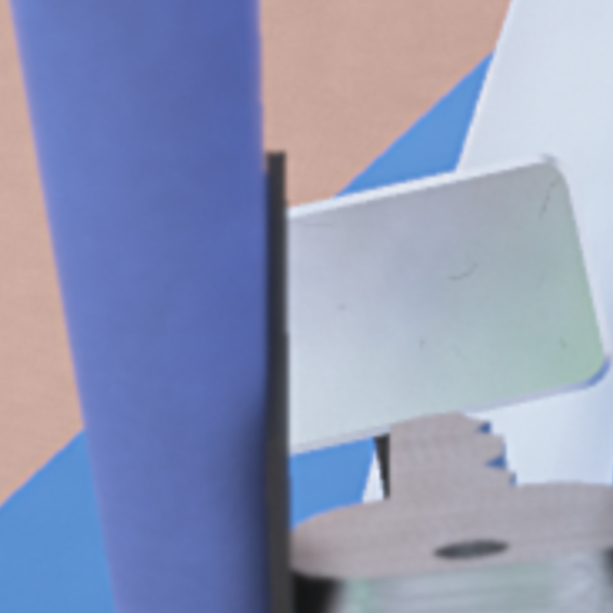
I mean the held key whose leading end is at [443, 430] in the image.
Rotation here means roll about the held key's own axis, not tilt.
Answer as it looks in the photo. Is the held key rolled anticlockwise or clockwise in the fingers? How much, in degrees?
Anticlockwise, 6 degrees

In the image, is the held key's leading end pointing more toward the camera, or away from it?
Away
